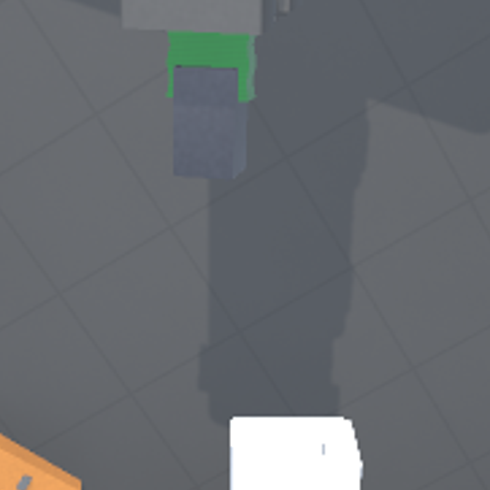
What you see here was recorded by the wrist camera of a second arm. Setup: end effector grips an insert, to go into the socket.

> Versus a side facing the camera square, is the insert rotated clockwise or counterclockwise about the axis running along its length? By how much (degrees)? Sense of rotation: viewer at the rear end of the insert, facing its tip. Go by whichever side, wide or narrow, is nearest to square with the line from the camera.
clockwise, 13.2 degrees

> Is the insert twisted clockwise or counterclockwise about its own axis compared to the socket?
clockwise

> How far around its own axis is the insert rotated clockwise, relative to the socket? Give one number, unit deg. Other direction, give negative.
+13.7

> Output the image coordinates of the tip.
(209, 172)

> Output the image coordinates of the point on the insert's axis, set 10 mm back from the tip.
(211, 67)

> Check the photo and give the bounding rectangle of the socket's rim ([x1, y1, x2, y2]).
[262, 430, 326, 455]

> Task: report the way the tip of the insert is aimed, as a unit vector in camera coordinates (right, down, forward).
[-0.02, 0.93, 0.36]

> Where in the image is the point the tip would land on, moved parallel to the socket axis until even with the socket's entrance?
(206, 440)
